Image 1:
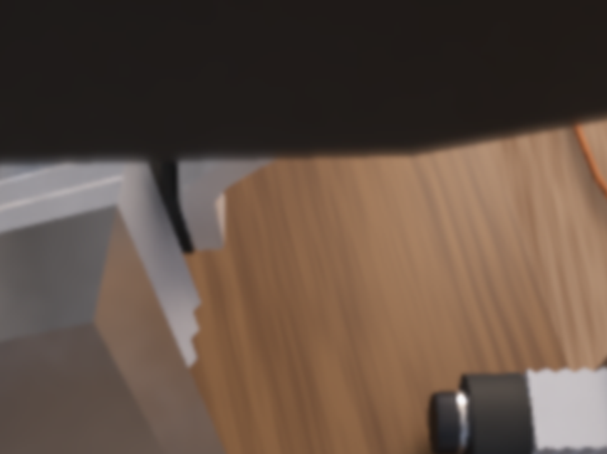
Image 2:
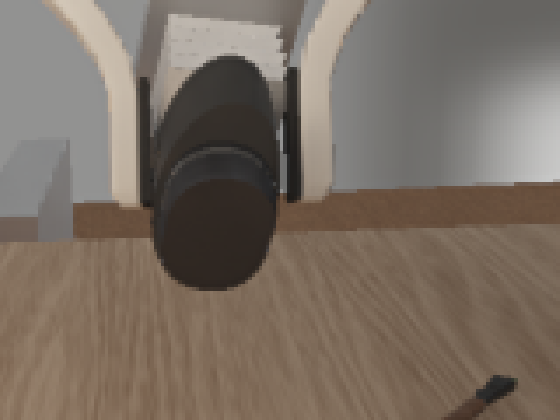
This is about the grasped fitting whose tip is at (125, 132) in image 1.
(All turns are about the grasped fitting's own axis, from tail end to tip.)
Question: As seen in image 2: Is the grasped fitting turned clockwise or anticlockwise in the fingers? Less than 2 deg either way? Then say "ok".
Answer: Clockwise
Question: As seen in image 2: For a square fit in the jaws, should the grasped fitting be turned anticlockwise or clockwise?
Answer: Anticlockwise
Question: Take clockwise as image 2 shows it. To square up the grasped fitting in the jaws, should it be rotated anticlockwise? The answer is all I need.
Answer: Yes
